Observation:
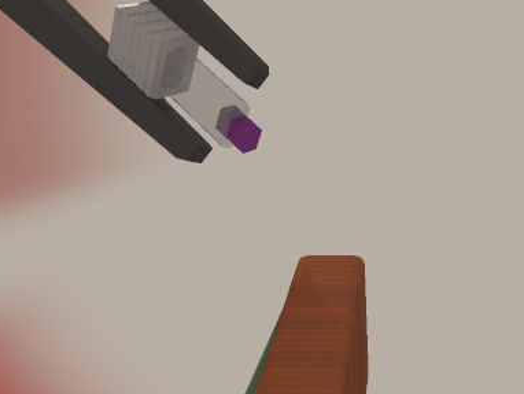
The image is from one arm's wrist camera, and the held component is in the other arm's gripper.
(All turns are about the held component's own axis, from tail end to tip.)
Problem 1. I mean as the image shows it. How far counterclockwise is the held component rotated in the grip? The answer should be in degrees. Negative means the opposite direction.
32
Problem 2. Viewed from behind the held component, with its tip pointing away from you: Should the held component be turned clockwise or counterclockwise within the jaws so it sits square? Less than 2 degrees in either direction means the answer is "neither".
counterclockwise
